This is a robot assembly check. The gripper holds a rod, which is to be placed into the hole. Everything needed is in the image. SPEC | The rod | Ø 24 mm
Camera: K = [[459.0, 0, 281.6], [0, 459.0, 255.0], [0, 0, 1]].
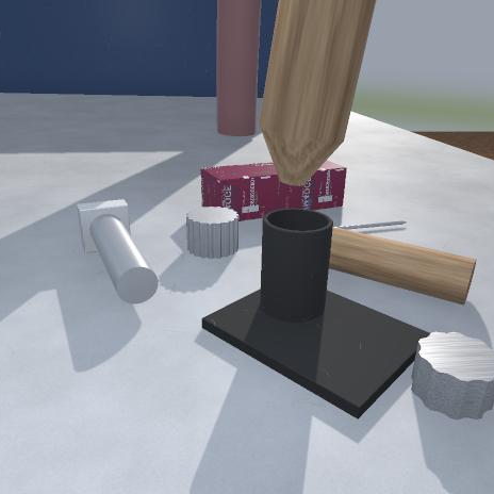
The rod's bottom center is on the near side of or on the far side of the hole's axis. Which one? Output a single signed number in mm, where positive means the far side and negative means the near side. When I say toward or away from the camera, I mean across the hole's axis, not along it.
-58.2
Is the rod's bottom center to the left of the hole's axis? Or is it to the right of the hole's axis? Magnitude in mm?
3.0 mm left
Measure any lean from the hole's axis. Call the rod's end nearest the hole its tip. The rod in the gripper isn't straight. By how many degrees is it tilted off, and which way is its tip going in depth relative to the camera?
3.4°, tip toward the camera
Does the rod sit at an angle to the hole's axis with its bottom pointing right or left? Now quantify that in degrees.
7.7° left
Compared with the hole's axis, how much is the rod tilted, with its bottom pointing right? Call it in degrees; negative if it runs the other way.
-7.7
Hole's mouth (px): [298, 219]
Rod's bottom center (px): [291, 182]
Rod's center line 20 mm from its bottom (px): [305, 111]
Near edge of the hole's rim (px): [297, 230]
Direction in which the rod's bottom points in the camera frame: [-0.18, 0.91, 0.36]
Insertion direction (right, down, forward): [-0.05, 0.91, 0.42]
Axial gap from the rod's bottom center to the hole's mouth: 32.3 mm
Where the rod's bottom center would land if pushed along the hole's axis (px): [286, 281]
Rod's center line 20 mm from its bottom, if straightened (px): [295, 110]
